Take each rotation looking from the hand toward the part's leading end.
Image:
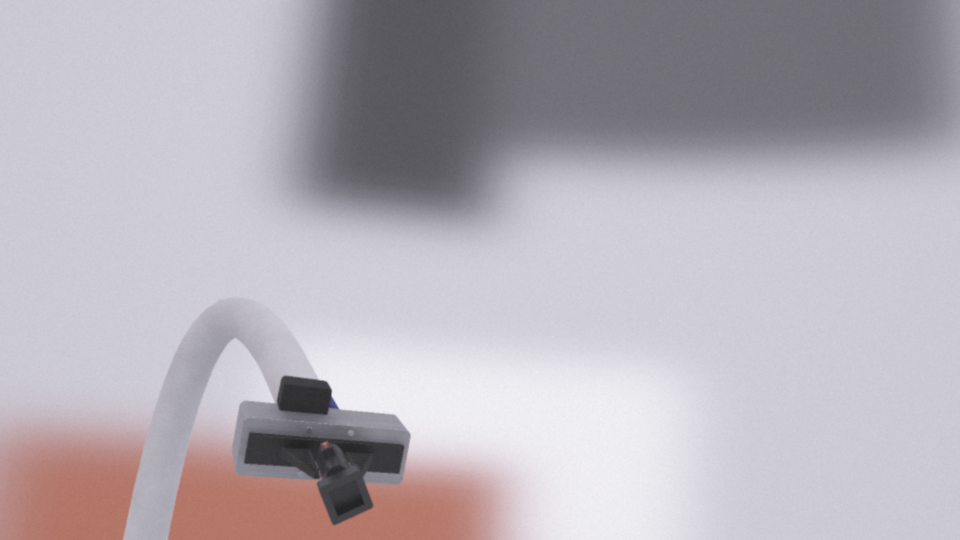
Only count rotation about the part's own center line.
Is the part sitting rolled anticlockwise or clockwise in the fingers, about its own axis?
clockwise
